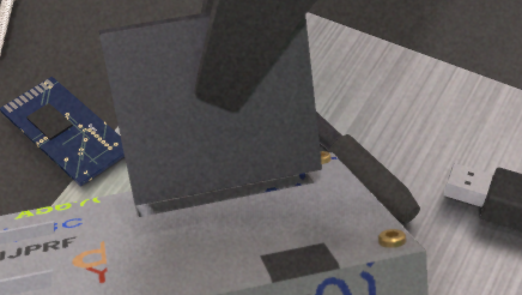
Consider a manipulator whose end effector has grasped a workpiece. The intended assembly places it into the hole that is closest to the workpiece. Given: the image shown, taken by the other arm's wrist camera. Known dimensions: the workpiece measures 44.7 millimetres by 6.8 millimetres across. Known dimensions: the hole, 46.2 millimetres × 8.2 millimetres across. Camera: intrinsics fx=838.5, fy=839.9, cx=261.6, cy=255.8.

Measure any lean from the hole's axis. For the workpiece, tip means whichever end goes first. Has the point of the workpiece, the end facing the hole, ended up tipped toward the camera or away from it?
Toward the camera

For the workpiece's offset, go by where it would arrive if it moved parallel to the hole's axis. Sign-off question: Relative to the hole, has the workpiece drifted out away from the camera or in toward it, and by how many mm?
In toward the camera, 17 mm

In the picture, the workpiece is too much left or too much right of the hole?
Too much right
